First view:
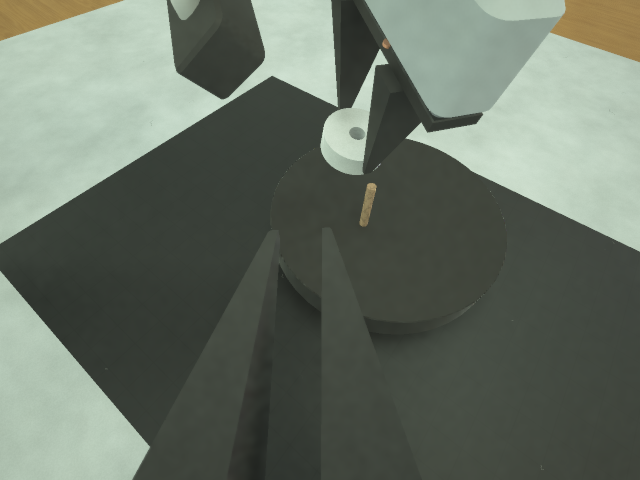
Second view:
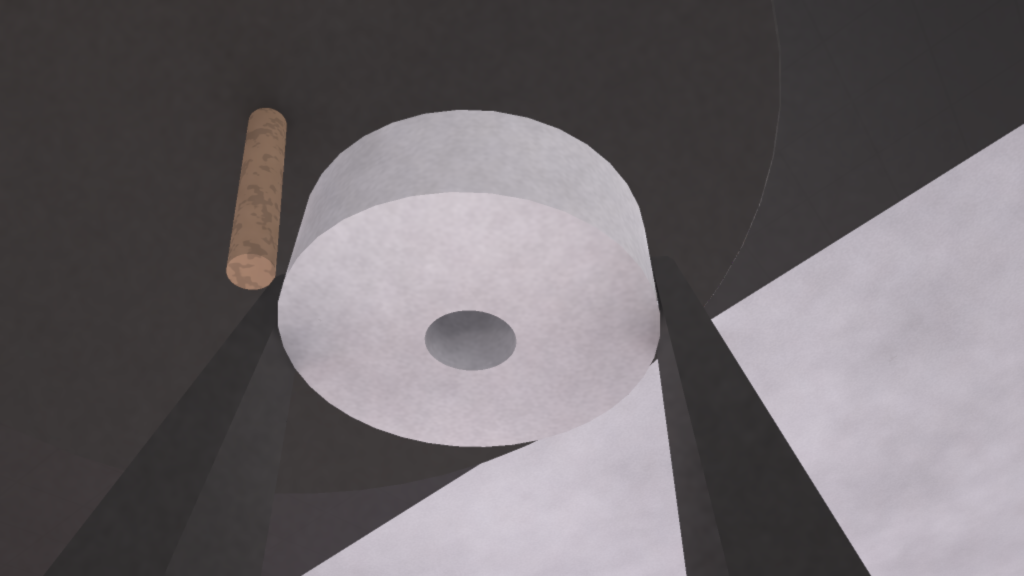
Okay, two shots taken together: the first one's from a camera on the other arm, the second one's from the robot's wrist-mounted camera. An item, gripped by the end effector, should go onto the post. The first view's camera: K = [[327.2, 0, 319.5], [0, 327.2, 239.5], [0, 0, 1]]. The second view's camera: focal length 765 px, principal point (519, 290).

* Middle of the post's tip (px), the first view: (371, 186)
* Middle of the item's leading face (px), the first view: (352, 148)
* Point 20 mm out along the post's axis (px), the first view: (376, 163)
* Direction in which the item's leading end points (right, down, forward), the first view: [-0.13, 0.41, 0.90]
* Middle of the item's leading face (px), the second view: (475, 255)
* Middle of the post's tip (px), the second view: (251, 272)
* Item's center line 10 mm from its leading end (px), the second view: (472, 311)
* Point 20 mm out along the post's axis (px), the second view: (239, 380)
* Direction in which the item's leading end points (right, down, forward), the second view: [0.00, -0.71, 0.70]
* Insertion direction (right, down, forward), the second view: [-0.18, -0.66, 0.73]
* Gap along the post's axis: 8 mm
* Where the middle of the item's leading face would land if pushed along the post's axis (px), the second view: (467, 221)
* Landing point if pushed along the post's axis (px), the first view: (351, 157)

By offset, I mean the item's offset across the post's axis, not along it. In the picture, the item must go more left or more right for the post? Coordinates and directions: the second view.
More left

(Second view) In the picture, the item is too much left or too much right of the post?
Too much right

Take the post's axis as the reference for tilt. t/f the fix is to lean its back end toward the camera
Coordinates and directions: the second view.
true

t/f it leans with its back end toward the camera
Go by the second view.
false

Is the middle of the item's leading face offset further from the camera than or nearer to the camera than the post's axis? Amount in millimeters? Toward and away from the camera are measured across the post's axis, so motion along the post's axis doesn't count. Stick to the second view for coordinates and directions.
Nearer, 7 mm

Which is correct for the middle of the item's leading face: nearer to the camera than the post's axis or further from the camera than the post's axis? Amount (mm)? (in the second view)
Nearer, 7 mm

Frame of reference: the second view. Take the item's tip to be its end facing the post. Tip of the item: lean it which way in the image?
Left

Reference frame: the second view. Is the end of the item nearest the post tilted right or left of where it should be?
right

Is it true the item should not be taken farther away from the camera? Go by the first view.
Yes

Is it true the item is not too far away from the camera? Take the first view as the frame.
No

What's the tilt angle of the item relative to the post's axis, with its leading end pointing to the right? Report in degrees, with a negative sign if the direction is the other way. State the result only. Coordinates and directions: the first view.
-8

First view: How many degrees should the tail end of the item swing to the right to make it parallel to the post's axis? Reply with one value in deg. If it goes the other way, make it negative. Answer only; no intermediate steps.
-8
